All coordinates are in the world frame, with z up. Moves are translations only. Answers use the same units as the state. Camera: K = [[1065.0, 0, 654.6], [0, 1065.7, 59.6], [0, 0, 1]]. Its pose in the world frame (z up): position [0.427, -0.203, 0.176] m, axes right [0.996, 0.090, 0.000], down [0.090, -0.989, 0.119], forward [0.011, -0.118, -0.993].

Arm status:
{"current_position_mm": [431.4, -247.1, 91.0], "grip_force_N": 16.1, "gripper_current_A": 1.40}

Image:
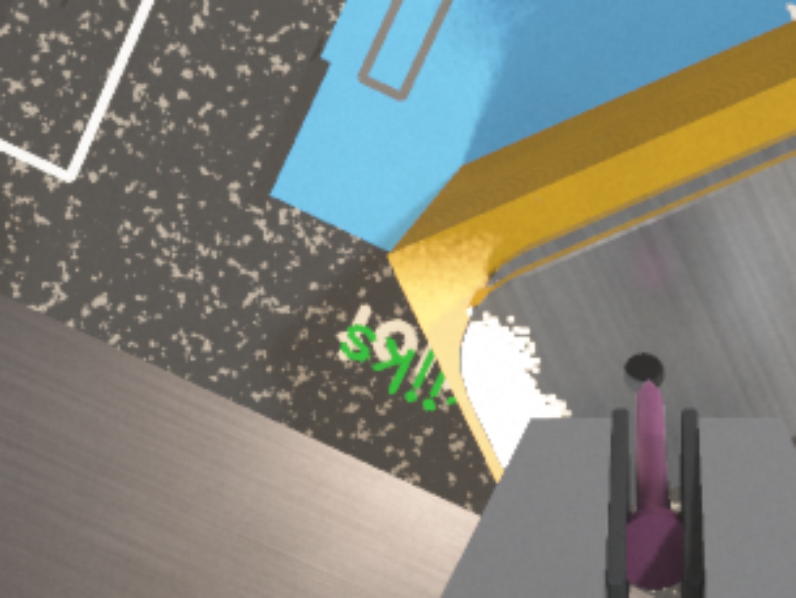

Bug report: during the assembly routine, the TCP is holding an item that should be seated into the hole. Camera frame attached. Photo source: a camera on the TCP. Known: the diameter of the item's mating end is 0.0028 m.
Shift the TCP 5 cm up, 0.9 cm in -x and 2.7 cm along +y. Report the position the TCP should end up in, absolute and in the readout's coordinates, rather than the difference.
[422.4, -220.1, 141.0]
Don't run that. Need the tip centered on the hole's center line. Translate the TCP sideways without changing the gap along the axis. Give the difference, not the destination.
[-0.2, -5.2, 0.0]
